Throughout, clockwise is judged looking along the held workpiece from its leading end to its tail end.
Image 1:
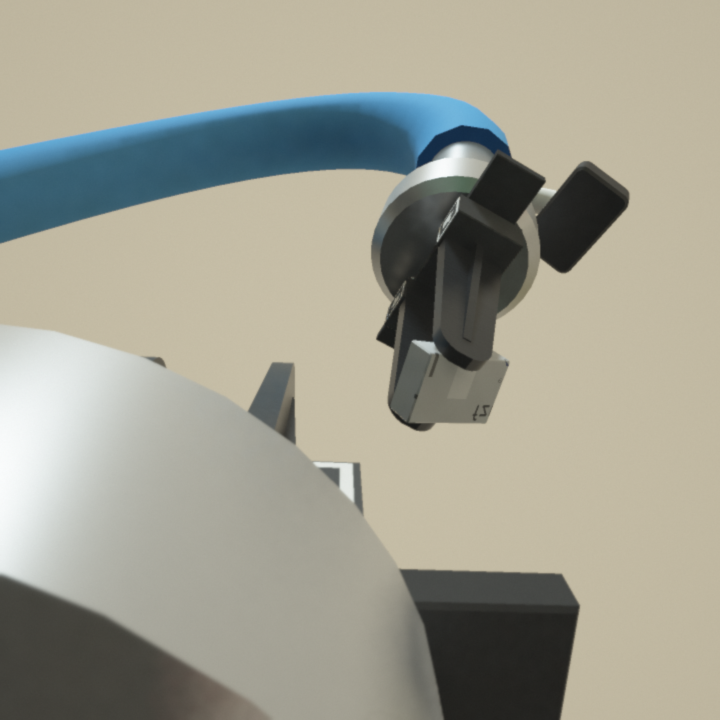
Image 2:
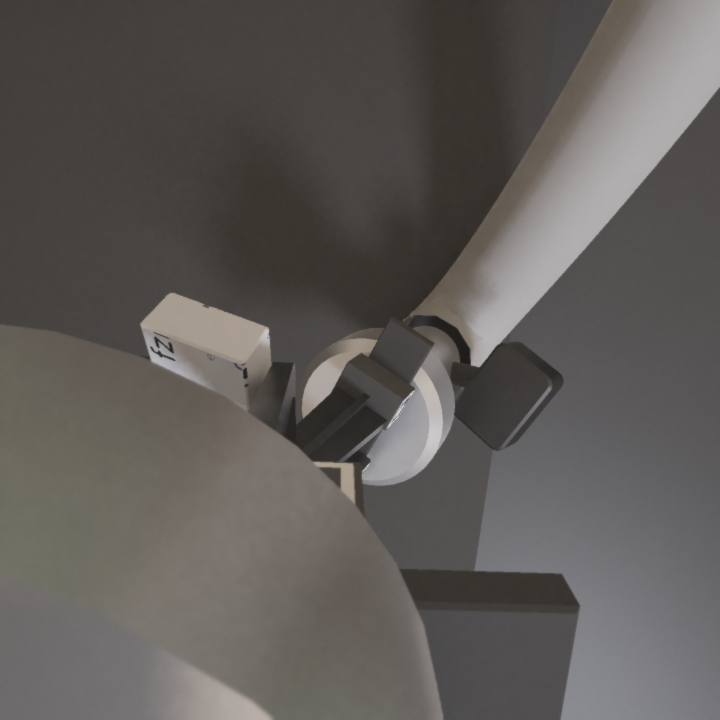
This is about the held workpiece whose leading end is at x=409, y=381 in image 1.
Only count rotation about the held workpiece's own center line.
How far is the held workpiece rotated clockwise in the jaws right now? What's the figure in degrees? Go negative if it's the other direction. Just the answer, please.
-23
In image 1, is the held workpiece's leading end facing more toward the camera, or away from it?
toward
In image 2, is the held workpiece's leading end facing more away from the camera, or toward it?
away
